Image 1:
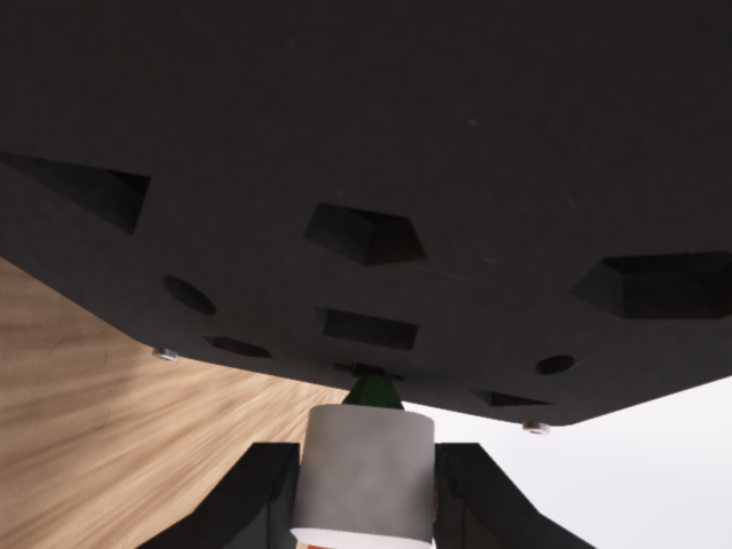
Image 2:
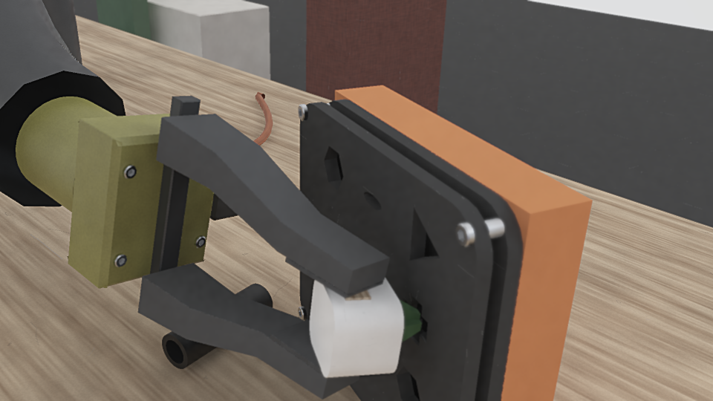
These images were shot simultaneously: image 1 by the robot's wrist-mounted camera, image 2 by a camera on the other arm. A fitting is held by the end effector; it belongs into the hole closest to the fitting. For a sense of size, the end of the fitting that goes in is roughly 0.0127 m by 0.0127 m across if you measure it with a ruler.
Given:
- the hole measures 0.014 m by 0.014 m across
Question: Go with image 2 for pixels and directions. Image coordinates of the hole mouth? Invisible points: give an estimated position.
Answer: (414,319)
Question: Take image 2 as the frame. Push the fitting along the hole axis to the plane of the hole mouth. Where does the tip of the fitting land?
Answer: (419,320)
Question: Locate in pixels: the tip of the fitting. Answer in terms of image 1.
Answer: (375,381)
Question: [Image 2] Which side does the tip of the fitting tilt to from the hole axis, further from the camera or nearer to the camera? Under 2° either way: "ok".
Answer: Nearer
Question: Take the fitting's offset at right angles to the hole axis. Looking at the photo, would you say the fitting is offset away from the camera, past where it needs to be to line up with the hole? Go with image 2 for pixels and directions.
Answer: No
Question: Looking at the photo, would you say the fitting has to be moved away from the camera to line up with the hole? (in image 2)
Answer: Yes
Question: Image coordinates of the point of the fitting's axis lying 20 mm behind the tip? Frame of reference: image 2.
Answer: (355,323)
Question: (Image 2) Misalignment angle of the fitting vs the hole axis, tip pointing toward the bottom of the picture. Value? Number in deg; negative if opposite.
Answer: 11
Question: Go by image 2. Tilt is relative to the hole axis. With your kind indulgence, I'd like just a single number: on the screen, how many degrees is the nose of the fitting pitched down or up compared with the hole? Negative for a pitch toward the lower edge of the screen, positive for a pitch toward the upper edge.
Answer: -11°
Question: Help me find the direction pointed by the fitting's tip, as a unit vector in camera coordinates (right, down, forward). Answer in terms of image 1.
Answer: [0.09, -0.83, 0.56]
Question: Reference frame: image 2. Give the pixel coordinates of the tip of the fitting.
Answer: (417,320)
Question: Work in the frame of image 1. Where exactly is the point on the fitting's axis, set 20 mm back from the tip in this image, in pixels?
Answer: (366,481)
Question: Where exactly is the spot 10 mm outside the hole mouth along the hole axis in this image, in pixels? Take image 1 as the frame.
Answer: (357,422)
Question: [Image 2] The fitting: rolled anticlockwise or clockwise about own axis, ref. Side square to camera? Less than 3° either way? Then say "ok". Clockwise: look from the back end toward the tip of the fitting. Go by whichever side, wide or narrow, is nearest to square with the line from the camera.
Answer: Clockwise
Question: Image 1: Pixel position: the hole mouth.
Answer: (367,372)
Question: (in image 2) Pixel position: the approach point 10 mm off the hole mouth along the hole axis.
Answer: (386,327)
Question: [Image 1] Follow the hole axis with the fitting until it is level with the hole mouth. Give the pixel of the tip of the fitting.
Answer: (376,377)
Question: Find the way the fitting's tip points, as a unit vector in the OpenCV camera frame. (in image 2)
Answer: [0.96, 0.01, 0.30]
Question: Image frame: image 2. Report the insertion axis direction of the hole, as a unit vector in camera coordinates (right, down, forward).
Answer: [0.89, -0.16, 0.42]
